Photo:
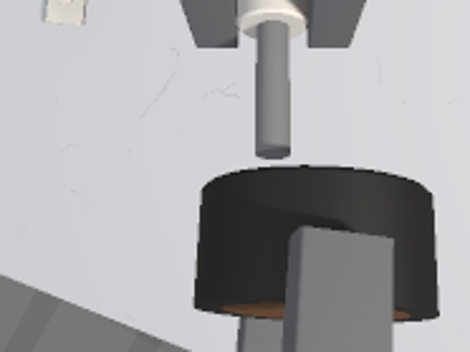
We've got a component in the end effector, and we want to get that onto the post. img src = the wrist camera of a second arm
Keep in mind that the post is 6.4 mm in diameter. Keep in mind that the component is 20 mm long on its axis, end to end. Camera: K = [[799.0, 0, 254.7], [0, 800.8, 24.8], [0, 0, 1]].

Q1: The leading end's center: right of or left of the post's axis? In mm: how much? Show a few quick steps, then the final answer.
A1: Leading end at (315, 193), post at (272, 154)
Gap along the axis ≈ 6.6 mm
Pushed straight on, it lands at (315, 156)
Its miss has a component of 42.2 px right
Scale that way ≈ 5.58 px/mm
Offset = 42.2 / 5.58 = 7.6 mm
So: right, 7.6 mm

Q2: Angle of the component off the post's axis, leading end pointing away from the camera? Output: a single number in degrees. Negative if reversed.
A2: -1

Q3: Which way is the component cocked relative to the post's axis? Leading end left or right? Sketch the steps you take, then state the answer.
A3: Leading end at (315, 193)
10 mm back along its center line: (315, 251)
If it were straight, that would be at (317, 251)
The difference has a component of 2.0 px left
At about 5.85 px/mm, that's 2.0 / 5.85 = 0.3 mm
Its rear end leans asin(0.3 / 10) = 2° that way, so its leading end points right
So: right
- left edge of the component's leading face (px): (202, 189)
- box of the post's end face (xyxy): [255, 149, 290, 159]
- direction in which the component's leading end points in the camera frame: [0.04, -0.91, 0.41]
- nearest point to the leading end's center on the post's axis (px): (272, 191)
